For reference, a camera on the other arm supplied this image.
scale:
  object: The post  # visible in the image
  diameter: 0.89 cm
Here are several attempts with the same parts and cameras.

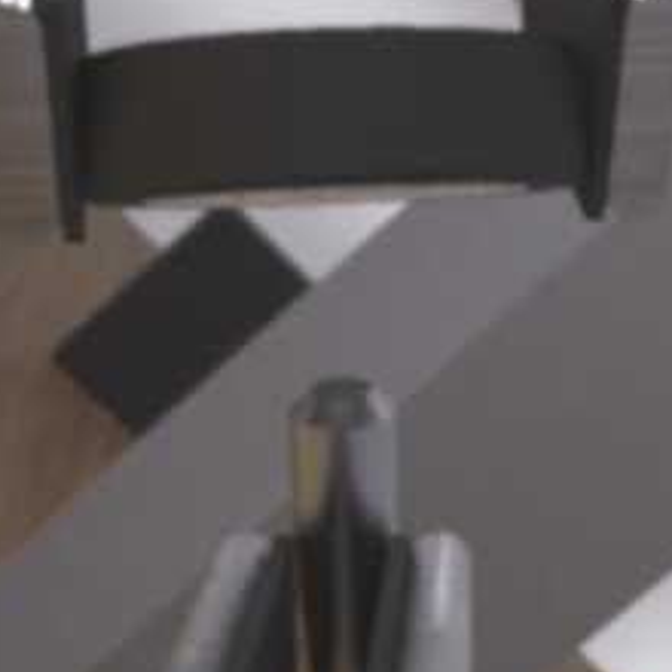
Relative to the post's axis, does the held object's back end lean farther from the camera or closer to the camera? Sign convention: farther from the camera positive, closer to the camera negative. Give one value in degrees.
18.2

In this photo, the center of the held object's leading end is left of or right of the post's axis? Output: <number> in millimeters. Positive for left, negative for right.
0

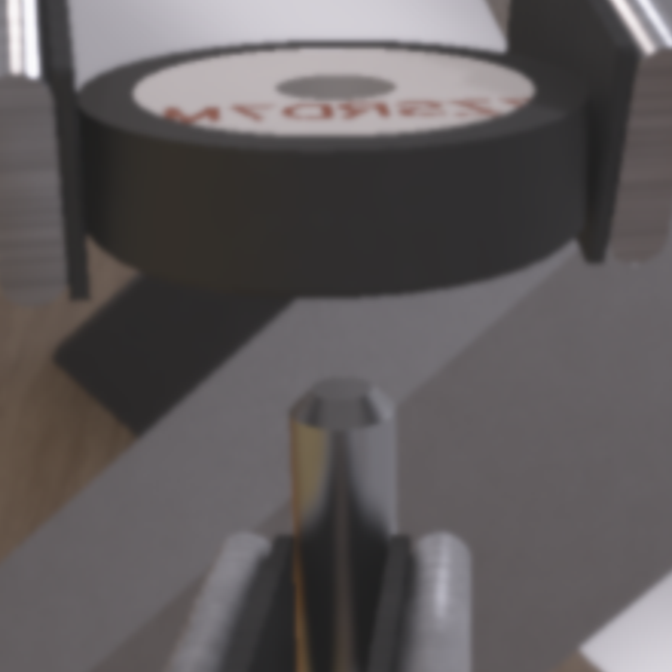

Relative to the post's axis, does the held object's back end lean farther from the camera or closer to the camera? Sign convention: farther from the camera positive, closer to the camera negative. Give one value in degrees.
0.0

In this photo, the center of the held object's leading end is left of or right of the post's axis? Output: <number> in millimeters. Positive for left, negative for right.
0

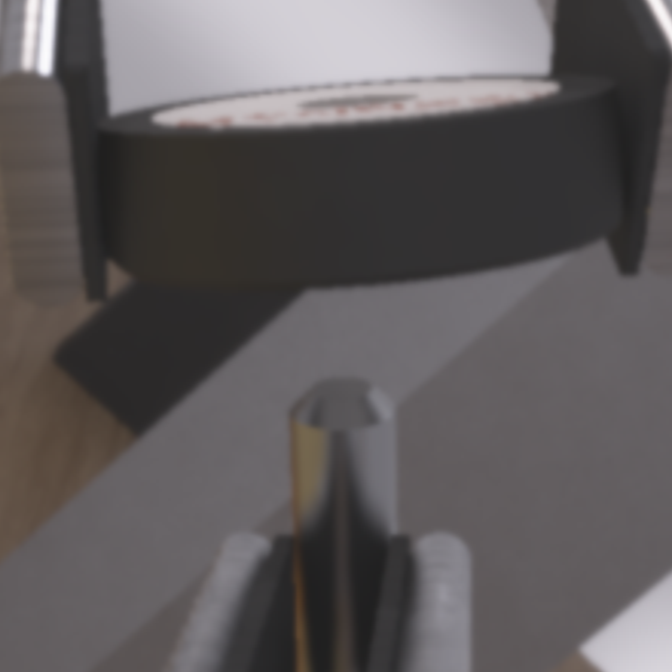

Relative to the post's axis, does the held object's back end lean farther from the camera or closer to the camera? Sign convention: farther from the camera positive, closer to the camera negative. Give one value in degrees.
8.1

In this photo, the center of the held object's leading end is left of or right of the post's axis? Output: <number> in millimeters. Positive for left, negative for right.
-2

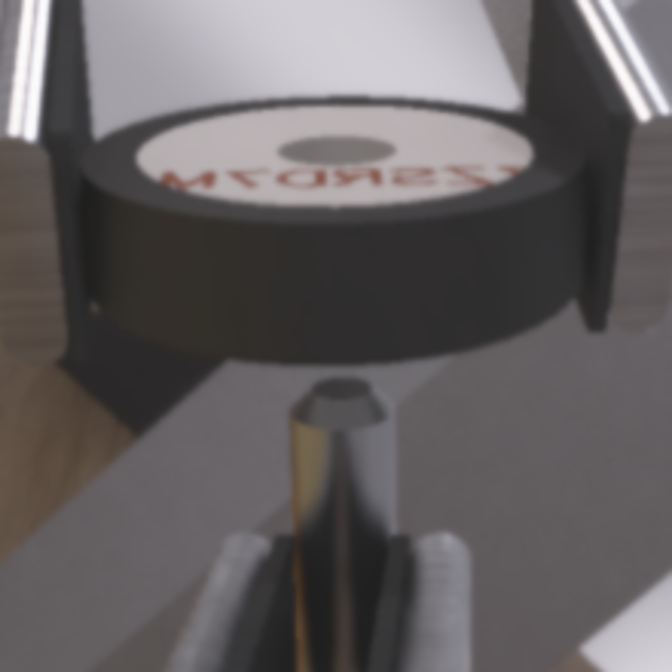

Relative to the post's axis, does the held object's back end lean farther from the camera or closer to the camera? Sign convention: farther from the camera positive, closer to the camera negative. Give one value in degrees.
0.0

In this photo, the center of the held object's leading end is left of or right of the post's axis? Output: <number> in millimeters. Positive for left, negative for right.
0

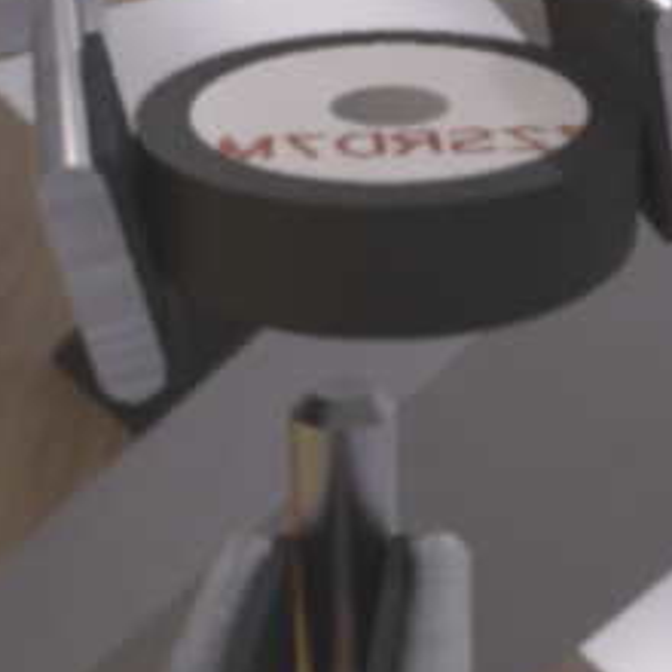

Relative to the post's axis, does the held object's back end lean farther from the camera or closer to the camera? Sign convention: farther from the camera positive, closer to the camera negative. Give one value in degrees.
-7.0

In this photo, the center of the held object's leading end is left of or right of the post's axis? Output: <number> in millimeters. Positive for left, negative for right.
-4

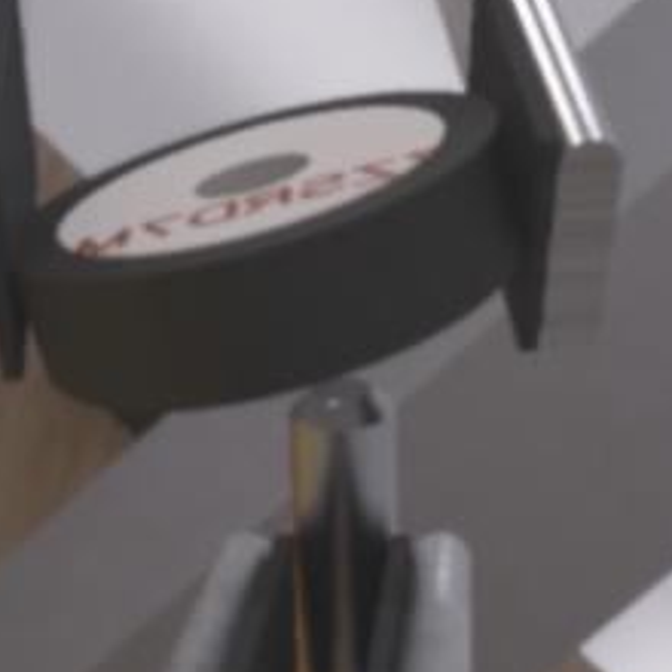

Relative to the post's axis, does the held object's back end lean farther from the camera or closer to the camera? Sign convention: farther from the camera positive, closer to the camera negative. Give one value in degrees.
-0.4

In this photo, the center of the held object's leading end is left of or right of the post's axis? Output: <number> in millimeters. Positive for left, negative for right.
4

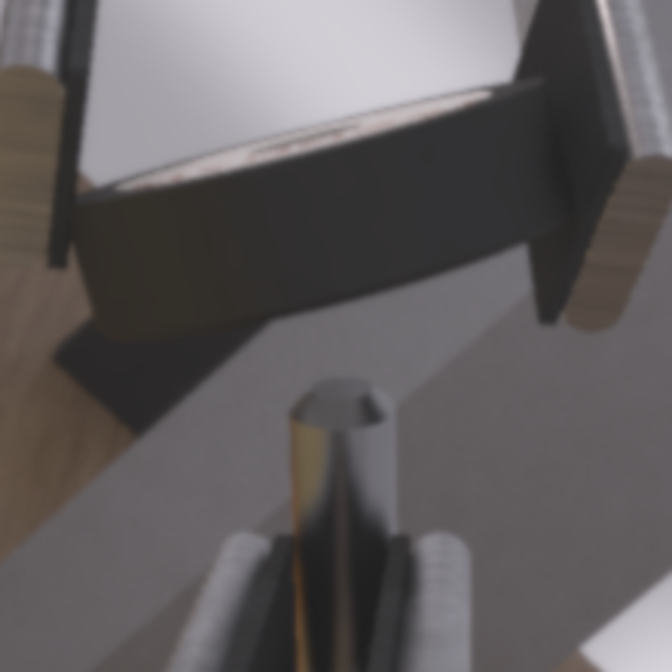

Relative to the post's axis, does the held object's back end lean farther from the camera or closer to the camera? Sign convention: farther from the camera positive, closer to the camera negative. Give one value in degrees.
10.8

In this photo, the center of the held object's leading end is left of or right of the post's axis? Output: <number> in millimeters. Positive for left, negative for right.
0

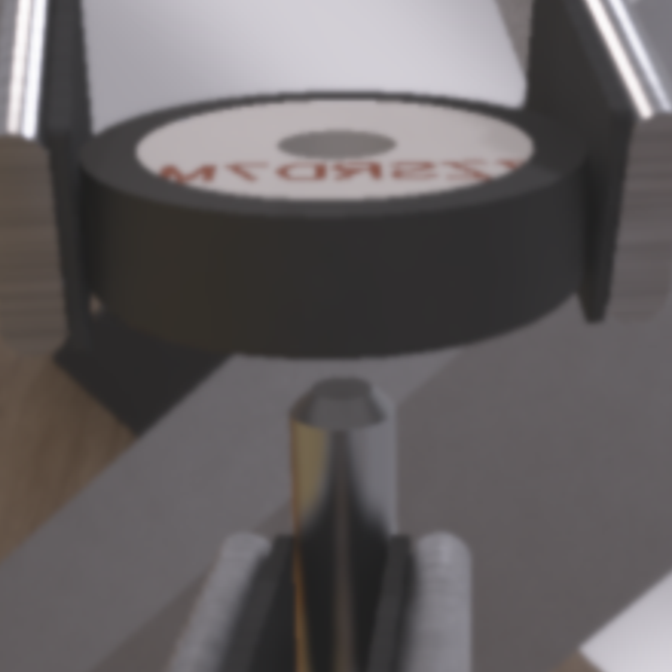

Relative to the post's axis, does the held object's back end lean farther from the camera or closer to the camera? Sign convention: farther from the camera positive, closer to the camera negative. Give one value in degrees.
0.0

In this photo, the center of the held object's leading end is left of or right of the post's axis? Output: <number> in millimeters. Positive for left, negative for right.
0
